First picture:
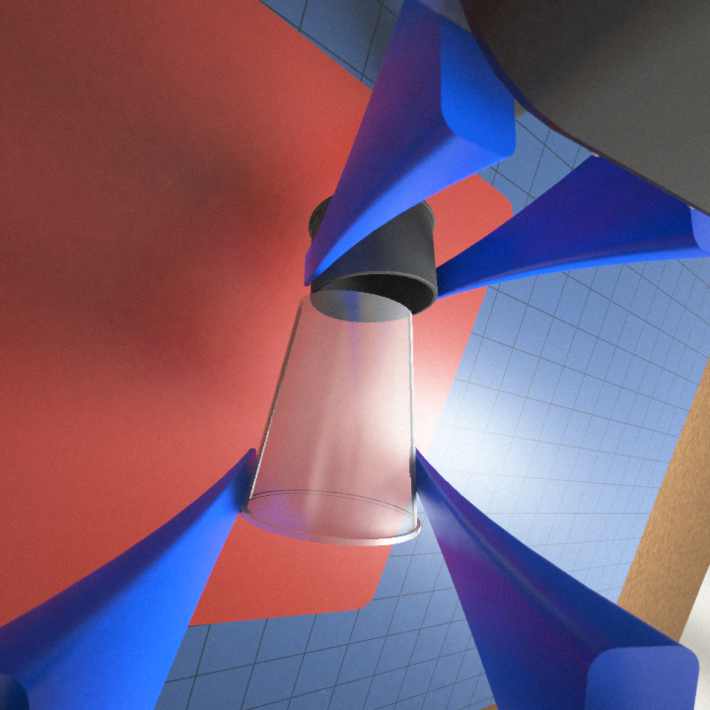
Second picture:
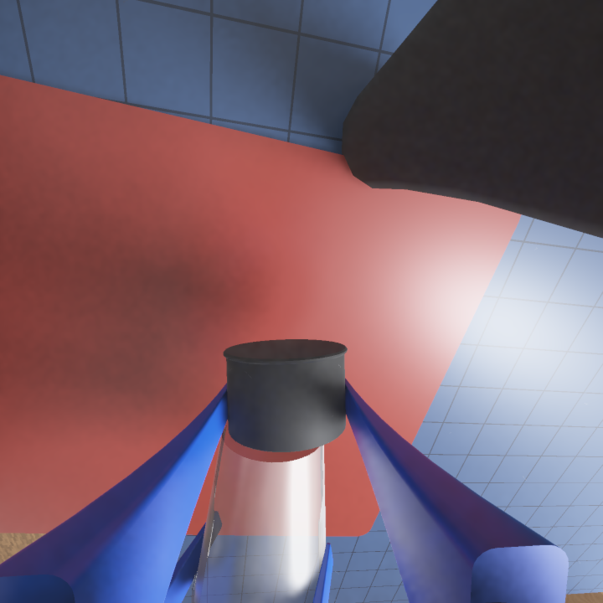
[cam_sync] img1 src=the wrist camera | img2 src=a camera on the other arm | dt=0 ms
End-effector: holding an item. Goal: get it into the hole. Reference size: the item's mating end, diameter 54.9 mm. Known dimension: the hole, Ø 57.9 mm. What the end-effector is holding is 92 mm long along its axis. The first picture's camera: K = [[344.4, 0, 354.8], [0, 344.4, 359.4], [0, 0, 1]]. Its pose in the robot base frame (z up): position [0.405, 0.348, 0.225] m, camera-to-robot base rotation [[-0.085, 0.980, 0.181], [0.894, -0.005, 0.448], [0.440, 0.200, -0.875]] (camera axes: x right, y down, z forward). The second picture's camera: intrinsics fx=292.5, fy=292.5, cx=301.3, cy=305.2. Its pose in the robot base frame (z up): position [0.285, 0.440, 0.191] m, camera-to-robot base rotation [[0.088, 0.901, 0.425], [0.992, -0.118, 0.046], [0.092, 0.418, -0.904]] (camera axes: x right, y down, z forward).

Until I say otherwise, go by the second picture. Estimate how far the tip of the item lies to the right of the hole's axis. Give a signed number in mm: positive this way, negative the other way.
-8

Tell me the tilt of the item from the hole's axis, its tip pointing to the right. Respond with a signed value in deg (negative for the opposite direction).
6

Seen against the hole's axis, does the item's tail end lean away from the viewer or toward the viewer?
away

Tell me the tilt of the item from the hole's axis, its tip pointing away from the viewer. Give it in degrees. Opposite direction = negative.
-6

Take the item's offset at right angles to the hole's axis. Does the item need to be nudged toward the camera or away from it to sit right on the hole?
Toward it

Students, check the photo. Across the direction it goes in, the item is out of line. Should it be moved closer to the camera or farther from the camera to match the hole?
Closer
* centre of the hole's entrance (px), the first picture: (373, 301)
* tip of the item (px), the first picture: (355, 312)
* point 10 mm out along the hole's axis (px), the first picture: (374, 321)
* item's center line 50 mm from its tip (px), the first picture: (342, 416)
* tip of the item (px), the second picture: (273, 429)
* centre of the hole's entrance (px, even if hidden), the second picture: (287, 422)
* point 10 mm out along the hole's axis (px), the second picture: (288, 441)
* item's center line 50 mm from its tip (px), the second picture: (267, 513)
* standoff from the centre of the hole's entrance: 5 mm
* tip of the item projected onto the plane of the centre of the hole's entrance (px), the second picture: (273, 420)
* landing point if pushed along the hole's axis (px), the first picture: (355, 302)

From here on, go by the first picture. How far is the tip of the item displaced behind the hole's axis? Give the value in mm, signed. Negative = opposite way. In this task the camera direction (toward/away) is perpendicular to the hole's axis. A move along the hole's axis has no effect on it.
0

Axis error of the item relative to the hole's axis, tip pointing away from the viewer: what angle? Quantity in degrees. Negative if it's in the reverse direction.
-2

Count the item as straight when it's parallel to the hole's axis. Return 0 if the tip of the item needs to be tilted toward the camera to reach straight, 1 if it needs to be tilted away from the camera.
1
